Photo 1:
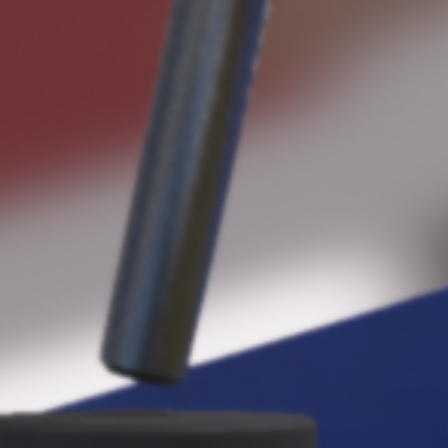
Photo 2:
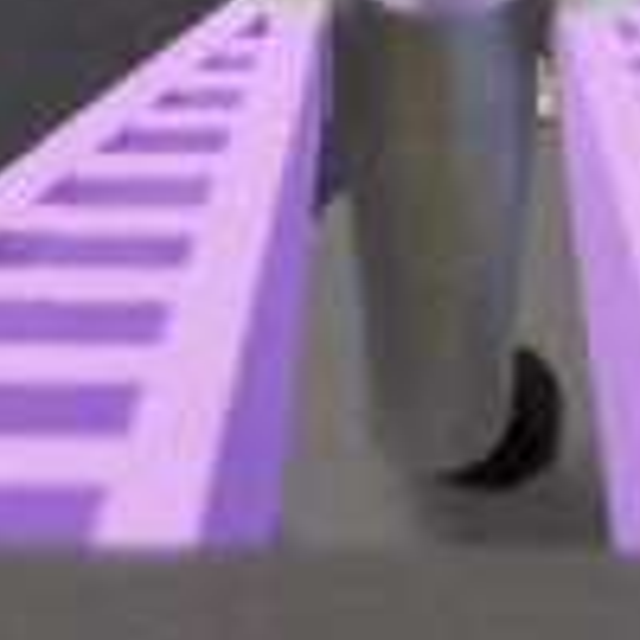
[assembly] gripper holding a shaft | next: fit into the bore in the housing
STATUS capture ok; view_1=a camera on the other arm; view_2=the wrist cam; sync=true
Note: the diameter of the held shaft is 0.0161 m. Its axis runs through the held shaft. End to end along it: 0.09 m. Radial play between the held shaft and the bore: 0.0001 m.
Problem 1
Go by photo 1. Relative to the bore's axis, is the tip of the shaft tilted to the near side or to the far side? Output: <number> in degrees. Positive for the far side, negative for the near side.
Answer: 6
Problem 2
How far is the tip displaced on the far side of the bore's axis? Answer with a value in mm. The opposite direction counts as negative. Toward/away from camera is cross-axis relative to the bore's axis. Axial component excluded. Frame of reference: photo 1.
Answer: 5.6
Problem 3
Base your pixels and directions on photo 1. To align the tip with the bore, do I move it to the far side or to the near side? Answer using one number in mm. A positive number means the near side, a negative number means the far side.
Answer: 5.6
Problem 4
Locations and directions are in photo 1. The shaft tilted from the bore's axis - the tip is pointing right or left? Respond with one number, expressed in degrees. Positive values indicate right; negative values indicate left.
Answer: -12
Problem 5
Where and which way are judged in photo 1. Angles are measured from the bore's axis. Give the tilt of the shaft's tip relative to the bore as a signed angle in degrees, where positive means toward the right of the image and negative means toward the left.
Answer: -12°
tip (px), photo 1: (140, 378)
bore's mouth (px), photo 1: (130, 414)
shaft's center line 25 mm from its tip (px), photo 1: (170, 237)
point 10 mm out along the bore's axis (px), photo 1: (130, 356)
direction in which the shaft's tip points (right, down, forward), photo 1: [-0.21, 0.96, 0.20]
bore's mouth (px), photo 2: (489, 413)
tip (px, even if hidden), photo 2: (434, 407)
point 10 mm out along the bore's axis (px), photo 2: (491, 396)
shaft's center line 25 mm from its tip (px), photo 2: (436, 303)
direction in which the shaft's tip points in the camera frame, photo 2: [0.00, 0.57, 0.82]
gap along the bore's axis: 6.3 mm
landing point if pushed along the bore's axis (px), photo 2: (435, 418)
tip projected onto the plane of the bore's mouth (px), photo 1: (140, 413)
